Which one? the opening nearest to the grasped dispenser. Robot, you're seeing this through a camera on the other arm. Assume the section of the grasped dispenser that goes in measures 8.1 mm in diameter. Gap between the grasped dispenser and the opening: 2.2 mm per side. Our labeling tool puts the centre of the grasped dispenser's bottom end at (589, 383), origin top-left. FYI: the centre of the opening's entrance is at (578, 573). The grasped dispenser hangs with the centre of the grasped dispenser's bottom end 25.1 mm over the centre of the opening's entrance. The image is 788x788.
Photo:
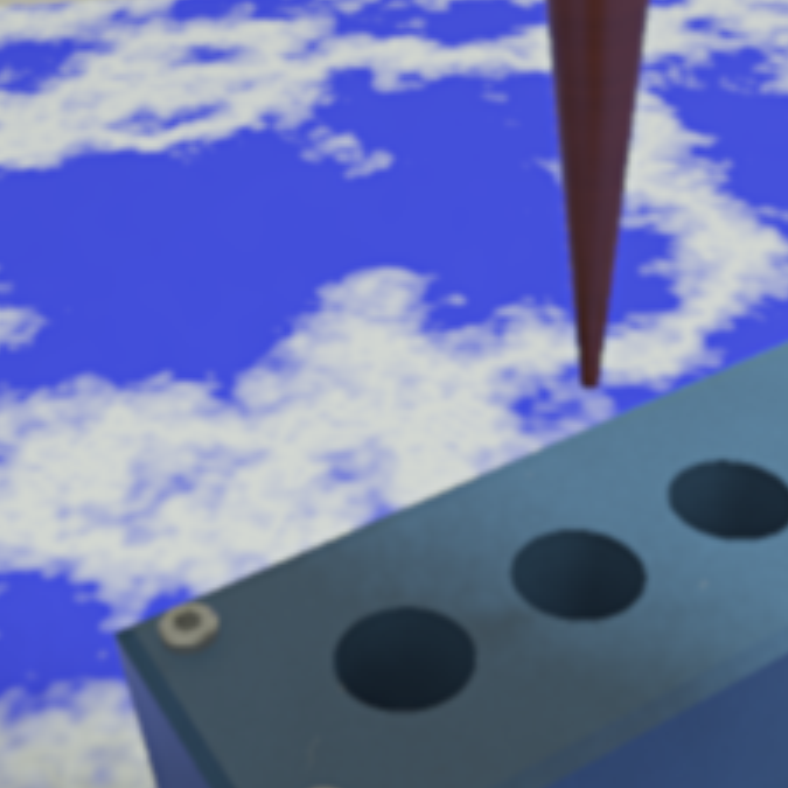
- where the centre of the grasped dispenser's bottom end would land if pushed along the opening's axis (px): (570, 620)
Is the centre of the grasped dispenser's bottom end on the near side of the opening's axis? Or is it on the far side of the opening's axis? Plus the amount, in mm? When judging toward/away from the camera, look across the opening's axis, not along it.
near side, 6.2 mm
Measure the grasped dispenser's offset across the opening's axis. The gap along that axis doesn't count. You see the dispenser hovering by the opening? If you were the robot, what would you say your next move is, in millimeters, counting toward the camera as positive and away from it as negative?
-6.2 mm
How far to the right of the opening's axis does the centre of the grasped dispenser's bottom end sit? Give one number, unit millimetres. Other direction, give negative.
-0.3
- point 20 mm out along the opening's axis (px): (593, 393)
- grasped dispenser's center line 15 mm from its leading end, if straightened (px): (604, 195)
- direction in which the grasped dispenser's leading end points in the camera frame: [0.11, 0.66, 0.74]
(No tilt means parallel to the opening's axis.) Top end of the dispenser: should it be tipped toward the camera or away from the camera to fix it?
away
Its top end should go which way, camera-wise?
Away from the camera.
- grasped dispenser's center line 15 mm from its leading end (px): (593, 209)
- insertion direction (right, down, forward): [0.04, 0.74, 0.67]
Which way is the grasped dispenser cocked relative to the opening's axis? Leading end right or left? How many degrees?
right, 3°
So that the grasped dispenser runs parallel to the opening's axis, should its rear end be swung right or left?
right
